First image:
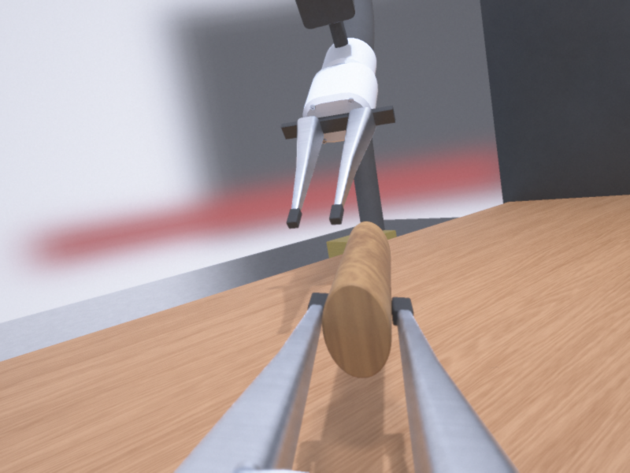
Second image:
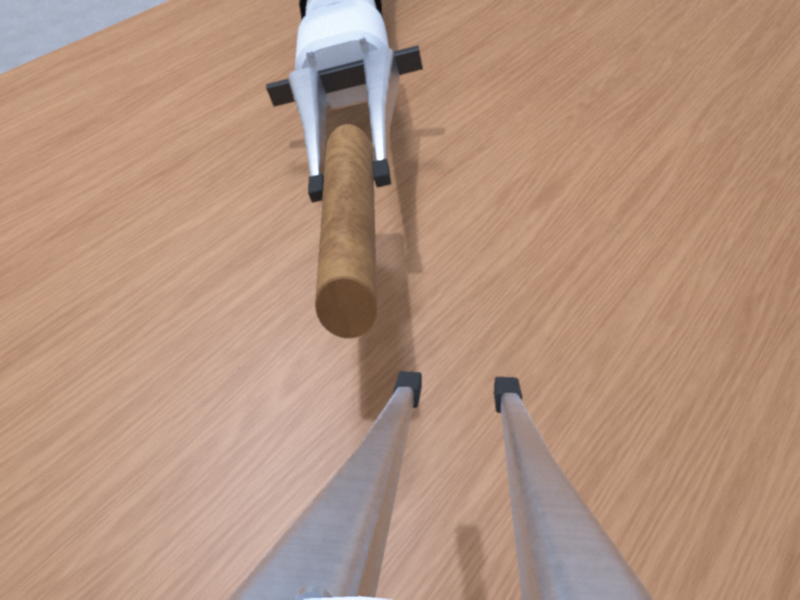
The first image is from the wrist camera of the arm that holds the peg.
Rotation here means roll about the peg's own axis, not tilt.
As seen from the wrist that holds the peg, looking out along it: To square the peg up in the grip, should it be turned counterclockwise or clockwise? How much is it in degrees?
clockwise, 11°

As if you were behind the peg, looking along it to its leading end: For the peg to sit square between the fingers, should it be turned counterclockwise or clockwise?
clockwise

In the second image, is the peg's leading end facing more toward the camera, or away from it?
toward
